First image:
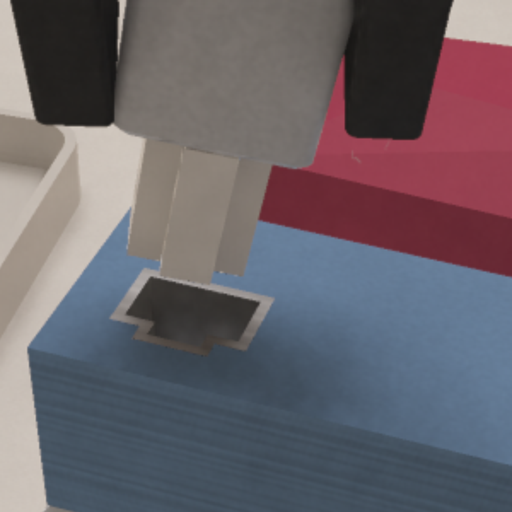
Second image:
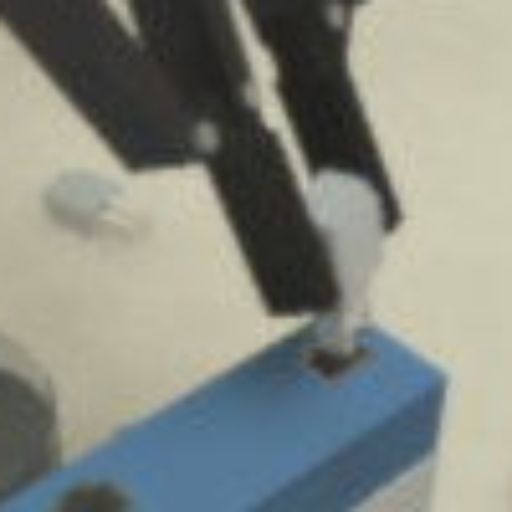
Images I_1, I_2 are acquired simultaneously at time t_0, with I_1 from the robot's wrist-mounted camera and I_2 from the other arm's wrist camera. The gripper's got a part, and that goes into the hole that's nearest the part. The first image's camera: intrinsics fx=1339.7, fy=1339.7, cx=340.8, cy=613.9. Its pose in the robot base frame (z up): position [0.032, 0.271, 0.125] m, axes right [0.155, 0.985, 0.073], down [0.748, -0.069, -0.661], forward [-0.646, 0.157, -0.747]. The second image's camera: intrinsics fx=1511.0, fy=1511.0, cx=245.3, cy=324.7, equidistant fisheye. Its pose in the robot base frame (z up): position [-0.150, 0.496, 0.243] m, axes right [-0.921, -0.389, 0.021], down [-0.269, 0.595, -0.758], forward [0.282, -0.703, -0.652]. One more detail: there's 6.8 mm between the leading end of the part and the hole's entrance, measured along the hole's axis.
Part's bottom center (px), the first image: (186, 246)
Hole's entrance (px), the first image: (193, 308)
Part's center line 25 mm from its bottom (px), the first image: (235, 14)
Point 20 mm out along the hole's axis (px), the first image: (191, 128)
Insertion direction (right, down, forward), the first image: [-0.07, 0.66, 0.75]
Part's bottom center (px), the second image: (346, 332)
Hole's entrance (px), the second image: (338, 358)
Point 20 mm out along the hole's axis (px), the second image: (344, 280)
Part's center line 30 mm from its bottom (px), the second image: (331, 223)
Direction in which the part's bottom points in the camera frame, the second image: [0.14, 0.67, 0.73]
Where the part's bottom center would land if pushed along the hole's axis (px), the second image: (344, 357)
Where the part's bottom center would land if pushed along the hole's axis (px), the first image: (187, 302)
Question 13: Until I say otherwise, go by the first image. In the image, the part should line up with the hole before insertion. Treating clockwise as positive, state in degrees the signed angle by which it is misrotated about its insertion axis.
-19°
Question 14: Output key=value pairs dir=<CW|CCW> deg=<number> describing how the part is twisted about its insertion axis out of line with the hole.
dir=CCW deg=19
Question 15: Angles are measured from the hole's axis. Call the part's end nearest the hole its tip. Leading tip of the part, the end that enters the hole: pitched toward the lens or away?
Away
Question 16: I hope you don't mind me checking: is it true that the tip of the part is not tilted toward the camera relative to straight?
Yes
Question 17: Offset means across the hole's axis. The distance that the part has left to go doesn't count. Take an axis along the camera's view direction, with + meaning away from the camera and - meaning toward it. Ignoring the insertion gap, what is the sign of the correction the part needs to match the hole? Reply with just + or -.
-
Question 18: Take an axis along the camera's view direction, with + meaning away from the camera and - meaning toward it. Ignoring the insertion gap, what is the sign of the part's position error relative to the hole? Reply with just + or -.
+
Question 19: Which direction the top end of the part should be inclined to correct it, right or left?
It should be inclined to the left.
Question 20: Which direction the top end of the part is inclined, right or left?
It is inclined to the right.
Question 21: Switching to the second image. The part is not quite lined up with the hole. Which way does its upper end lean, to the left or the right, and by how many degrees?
To the left, 8°
